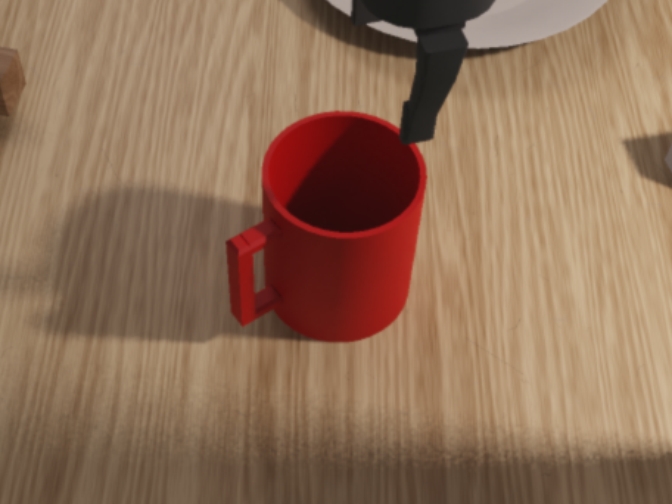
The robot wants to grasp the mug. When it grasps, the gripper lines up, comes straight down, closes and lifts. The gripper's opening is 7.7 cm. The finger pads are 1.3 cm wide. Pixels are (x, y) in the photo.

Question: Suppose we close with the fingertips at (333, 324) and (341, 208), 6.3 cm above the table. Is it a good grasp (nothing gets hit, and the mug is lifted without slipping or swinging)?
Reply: Yes
